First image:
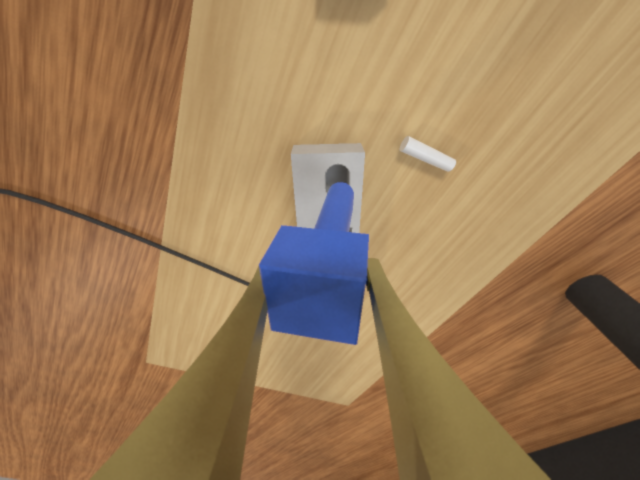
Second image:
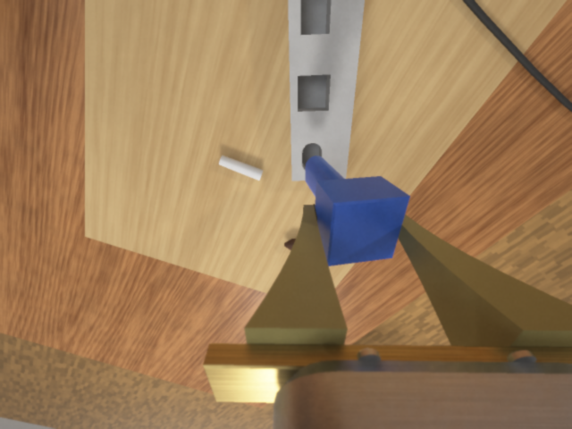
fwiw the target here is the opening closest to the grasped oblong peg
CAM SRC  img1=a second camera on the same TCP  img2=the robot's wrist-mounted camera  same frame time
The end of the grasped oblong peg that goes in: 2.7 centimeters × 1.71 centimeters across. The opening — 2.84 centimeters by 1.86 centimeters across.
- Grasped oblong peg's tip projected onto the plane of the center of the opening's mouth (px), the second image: (311, 159)

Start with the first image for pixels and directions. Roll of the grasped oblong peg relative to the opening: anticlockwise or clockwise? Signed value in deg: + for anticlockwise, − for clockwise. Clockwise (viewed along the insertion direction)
-1

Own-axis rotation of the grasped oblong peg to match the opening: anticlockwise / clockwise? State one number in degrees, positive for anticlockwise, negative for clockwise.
1
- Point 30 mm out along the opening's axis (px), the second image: (314, 168)
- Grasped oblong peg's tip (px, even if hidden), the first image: (340, 200)
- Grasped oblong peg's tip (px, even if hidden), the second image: (314, 171)
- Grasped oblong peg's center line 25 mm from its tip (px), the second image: (324, 182)
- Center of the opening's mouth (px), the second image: (312, 158)
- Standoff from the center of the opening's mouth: 33.1 mm
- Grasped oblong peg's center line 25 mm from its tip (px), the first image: (335, 219)
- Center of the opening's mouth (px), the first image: (337, 182)
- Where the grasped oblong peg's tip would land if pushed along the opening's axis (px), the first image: (337, 181)

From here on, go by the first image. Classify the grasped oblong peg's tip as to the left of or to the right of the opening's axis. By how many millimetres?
0.5 mm right
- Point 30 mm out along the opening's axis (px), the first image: (339, 199)

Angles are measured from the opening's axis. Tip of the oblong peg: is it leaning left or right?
Right.
